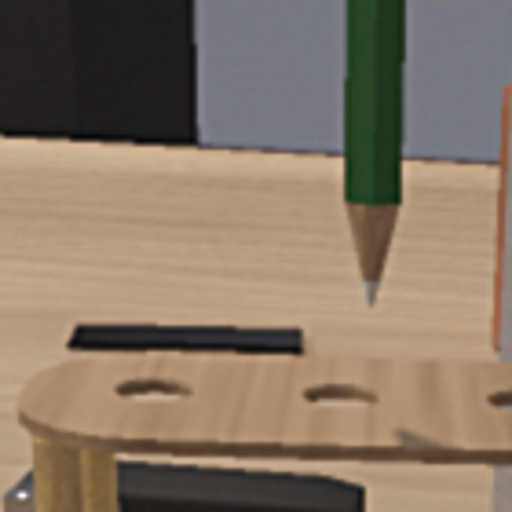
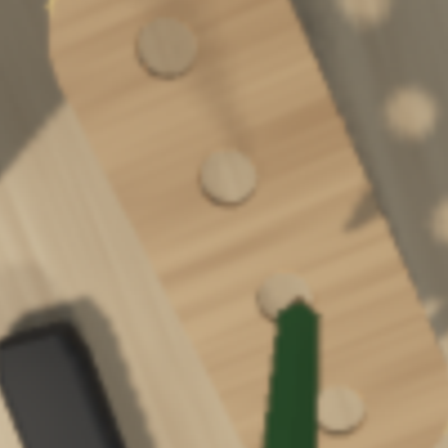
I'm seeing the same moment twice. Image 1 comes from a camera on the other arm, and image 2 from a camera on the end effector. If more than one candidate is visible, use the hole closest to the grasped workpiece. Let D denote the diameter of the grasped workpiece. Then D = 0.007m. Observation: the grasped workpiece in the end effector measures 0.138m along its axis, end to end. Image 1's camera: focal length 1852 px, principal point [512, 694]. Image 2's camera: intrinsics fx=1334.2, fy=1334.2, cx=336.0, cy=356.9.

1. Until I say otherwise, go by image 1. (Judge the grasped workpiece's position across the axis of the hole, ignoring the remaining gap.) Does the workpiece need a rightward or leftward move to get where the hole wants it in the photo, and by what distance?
Leftward, 3.0 mm
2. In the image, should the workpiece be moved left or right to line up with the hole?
Left
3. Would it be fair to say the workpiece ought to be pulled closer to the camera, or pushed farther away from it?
pushed
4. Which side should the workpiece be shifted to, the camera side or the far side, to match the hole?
The far side, 4.2 mm.
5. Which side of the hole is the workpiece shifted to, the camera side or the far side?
The camera side, 4.2 mm.
